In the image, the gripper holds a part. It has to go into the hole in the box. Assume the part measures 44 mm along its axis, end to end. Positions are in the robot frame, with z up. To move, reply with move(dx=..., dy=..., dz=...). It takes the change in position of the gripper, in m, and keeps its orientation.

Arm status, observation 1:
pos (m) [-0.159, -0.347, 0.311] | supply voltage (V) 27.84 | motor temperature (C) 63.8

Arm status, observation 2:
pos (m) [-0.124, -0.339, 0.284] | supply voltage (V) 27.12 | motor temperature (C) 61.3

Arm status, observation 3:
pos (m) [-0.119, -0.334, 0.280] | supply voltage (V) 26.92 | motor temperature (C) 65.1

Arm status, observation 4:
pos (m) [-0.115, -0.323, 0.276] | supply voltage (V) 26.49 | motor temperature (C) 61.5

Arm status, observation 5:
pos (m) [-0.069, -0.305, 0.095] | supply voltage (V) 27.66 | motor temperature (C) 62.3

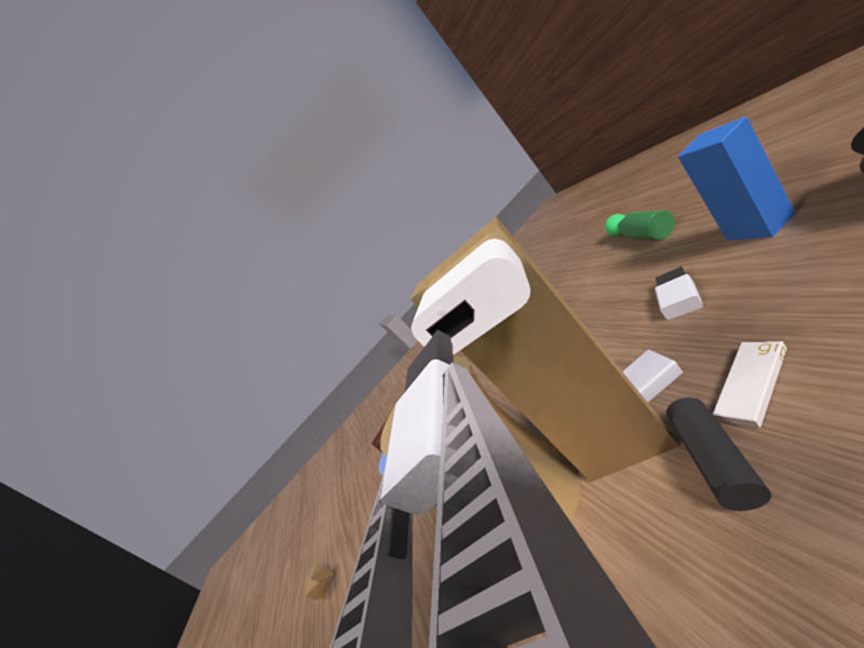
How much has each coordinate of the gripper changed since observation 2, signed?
[0.055, 0.034, -0.189]
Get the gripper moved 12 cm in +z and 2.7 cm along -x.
move(dx=-0.027, dy=0.000, dz=0.120)
